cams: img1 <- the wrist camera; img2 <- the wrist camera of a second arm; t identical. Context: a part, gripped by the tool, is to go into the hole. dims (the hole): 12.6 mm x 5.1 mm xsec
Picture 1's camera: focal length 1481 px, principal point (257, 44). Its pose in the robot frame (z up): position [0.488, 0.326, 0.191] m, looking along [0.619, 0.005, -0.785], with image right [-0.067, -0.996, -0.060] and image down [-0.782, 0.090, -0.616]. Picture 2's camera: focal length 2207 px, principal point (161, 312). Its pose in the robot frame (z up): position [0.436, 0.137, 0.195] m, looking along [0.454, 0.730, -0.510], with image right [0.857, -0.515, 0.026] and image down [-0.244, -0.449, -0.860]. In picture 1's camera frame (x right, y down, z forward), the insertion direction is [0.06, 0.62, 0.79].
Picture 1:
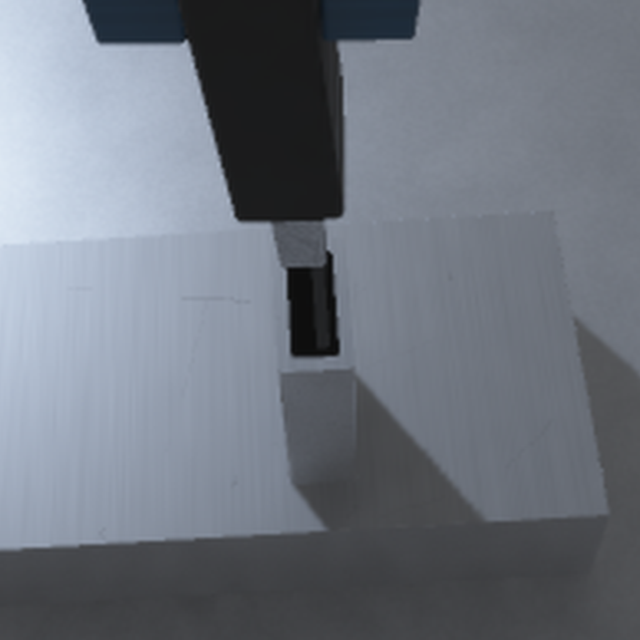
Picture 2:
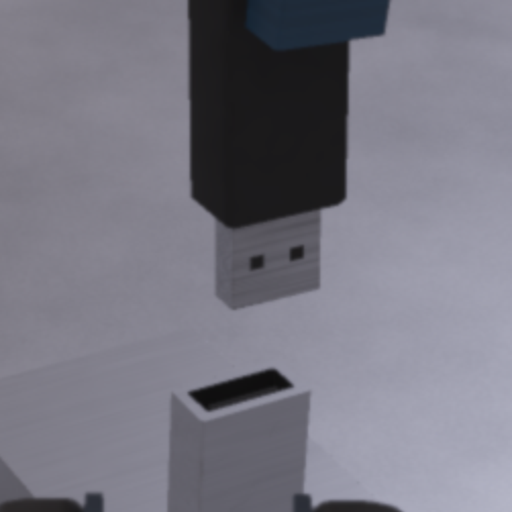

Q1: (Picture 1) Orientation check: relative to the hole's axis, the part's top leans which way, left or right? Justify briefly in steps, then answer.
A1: Tip at (303, 215)
30 mm back along its center line: (268, 35)
If it were straight, that would be at (291, 30)
The difference has a component of 22.9 px left
At about 11.77 px/mm, that's 22.9 / 11.77 = 1.9 mm
Its top leans asin(1.9 / 30) = 4° that way, so its tip points right
=> left
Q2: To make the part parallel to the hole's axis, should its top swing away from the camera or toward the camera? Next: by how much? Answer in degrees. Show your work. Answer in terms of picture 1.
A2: If it were straight, the part would be seen about 32° from end-on
It's seen about 31° from end-on
Its top leans 32 - 31 = 1° toward the camera, so its tip points away from the camera
=> 1° away
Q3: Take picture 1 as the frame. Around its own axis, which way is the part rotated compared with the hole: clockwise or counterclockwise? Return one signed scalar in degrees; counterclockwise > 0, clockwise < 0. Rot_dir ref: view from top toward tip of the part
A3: -4
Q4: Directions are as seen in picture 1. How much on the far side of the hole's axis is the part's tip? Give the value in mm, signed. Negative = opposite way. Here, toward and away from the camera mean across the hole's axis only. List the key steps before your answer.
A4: Picture 1: tip at (303, 215), hole at (312, 303)
Picture 2: tip at (267, 293), hole at (241, 389)
Let g be the gap along the axis, d the offset away from picture 1's camera, and s the offset to the right in picture 1
s ≈ -0.3 mm
In picture 1 it looks 8.7 mm out along the axis: 0.47 g + 0.88 d = 8.7
In picture 2 it looks 11.6 mm out along the axis: 0.84 g + 0.29 d - 0.45 s = 11.6
Solving: g = 12.5 mm, d = 3.2 mm
=> 3.2
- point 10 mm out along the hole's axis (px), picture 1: (309, 255)
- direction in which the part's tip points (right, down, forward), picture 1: [0.12, 0.60, 0.79]
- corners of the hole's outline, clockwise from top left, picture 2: (185, 392), (274, 367), (296, 386), (207, 412)
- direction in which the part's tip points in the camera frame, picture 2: [0.02, 0.88, 0.47]
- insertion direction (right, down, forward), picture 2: [-0.03, 0.86, 0.51]
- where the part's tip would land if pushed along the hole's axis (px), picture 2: (262, 382)
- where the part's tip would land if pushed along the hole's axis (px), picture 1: (307, 276)
